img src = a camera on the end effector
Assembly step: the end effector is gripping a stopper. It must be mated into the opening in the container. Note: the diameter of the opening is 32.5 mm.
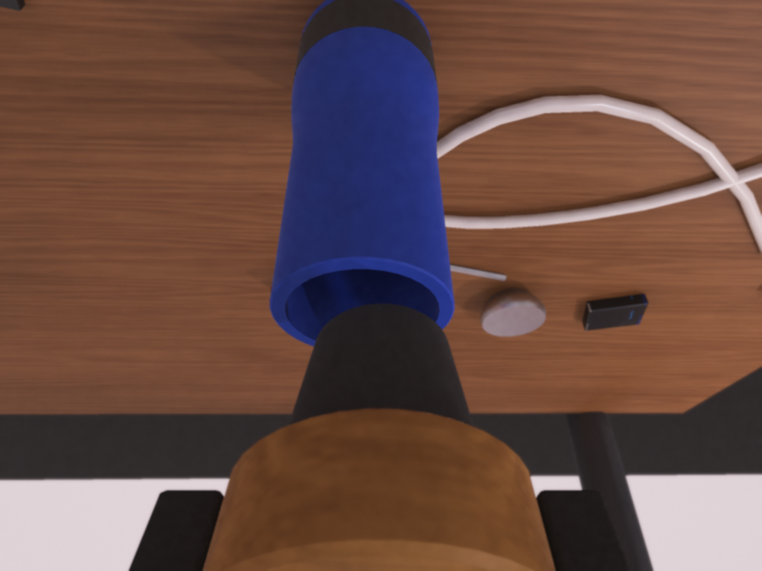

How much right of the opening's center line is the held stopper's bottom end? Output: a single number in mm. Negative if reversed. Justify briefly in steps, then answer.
Leading end at (382, 355), opening at (362, 314)
Gap along the axis ≈ 9.3 mm
Pushed straight in, it lands at (381, 316)
Its miss has a component of 18.7 px right
Scale that way ≈ 4.71 px/mm
Offset = 18.7 / 4.71 = 4.0 mm
Answer: 4.0
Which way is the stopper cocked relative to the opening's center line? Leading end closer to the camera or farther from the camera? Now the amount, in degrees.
Farther, 19°
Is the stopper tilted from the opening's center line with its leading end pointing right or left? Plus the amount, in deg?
Right, 1°
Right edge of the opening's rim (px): (439, 314)
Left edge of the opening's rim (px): (285, 314)
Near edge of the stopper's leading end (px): (383, 303)
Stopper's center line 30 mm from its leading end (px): (380, 499)
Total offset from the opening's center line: 4.0 mm
